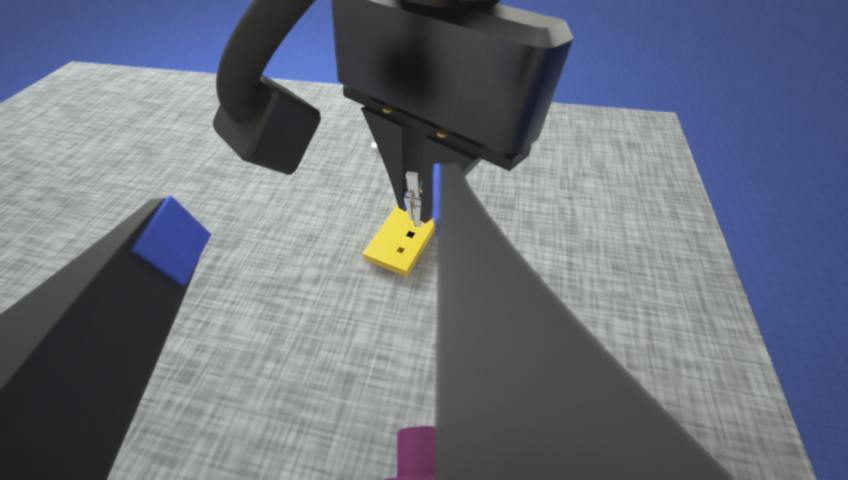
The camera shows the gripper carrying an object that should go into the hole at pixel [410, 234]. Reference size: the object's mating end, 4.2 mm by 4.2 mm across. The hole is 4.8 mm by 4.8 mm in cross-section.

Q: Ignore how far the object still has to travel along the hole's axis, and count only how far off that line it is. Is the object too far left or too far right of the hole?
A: right
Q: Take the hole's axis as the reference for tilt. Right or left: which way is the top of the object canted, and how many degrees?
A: Left, 2 degrees
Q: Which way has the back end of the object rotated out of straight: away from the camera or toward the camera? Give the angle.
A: Toward the camera, 3°
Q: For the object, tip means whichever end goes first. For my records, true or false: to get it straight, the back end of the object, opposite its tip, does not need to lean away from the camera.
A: False
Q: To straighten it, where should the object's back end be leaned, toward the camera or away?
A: It should be leaned away from the camera.
